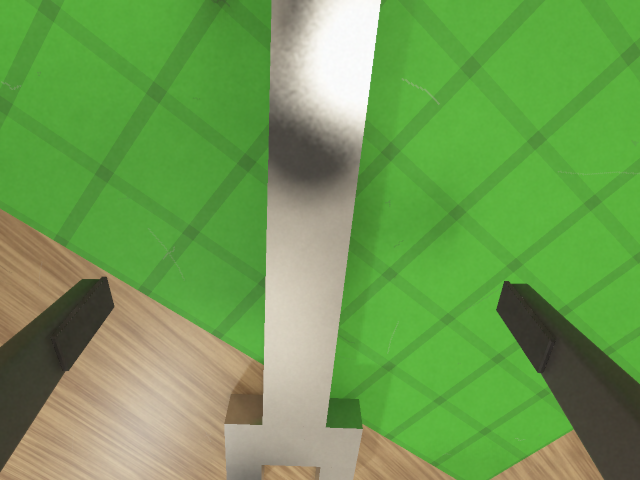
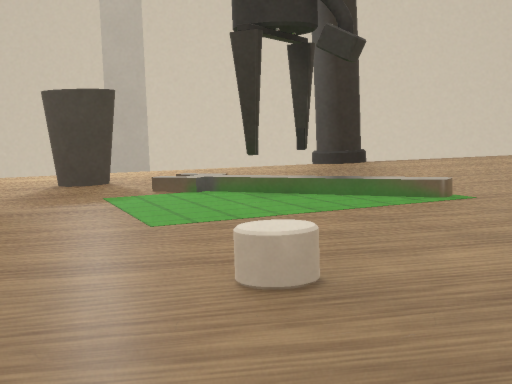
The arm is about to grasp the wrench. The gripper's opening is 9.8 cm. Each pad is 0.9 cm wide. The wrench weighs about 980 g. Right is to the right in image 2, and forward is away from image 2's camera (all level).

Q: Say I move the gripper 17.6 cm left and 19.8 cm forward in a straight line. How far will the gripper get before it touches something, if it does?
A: About 25.0 cm
